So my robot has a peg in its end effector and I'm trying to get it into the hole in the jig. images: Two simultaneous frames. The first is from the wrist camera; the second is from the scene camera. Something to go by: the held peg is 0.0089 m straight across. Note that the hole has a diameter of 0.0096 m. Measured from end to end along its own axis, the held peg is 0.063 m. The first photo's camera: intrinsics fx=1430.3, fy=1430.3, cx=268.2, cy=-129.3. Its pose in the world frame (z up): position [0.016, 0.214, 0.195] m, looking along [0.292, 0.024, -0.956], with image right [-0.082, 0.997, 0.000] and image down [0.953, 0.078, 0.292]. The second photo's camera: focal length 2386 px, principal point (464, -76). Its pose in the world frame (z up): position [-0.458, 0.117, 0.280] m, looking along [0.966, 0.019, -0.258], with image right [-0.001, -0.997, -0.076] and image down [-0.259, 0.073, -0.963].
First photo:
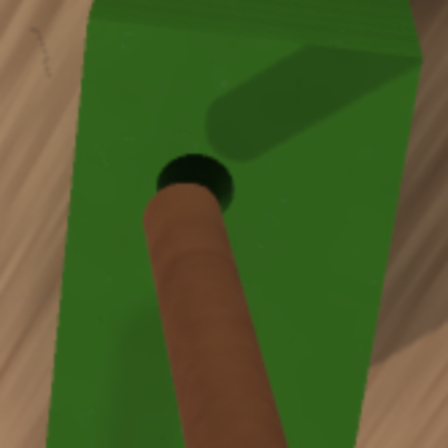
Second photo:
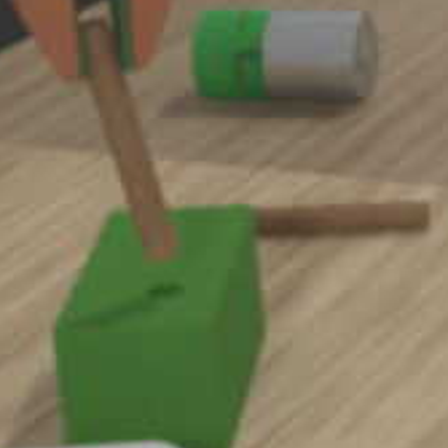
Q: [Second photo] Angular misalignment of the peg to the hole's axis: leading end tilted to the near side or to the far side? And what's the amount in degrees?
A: 3° to the near side

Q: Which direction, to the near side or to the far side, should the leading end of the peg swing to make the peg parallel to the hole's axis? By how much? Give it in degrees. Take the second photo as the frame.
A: 3° to the far side

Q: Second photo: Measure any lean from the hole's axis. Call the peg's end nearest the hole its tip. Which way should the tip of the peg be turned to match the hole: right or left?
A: Left

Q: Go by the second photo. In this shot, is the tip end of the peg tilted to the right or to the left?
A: It's tilted to the right.

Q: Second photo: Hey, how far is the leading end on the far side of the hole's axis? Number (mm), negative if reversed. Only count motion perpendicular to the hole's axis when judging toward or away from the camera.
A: -3

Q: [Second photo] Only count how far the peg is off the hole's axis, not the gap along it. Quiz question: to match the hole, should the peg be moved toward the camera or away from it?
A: Away from it

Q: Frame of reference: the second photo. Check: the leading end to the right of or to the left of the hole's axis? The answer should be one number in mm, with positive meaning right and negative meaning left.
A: +1

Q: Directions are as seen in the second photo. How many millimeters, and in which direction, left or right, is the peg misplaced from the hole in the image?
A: 1 mm, right
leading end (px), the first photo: (181, 217)
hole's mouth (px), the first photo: (195, 189)
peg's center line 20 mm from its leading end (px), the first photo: (207, 325)
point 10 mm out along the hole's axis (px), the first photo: (190, 232)
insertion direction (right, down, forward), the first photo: [0.00, -0.29, 0.96]
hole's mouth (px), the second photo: (164, 290)
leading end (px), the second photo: (163, 254)
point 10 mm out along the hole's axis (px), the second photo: (160, 254)
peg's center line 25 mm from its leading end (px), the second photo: (134, 164)
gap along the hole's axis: 11 mm
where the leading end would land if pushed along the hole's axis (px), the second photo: (167, 294)
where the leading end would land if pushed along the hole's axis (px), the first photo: (187, 170)

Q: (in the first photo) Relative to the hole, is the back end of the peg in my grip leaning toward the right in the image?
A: Yes

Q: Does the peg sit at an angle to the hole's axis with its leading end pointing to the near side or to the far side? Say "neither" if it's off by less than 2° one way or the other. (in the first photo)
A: neither
